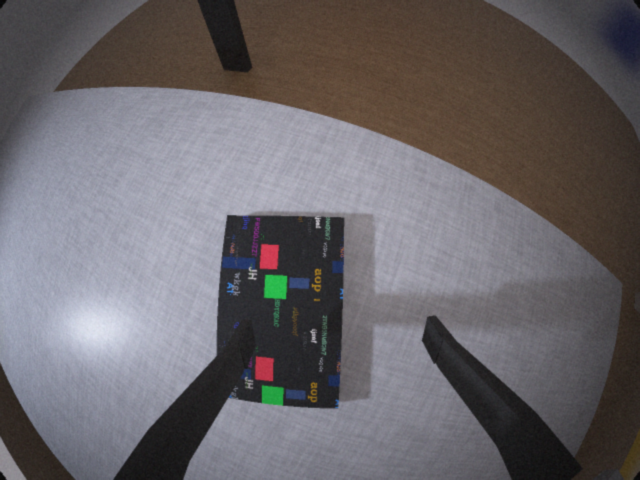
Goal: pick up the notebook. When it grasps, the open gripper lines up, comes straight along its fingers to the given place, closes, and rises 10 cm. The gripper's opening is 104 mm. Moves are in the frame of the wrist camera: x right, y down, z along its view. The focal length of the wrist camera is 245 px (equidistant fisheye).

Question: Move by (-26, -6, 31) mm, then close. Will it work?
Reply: No.

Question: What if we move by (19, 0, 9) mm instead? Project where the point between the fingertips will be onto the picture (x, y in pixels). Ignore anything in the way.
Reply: (369, 327)

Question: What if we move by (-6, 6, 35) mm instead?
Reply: (329, 323)
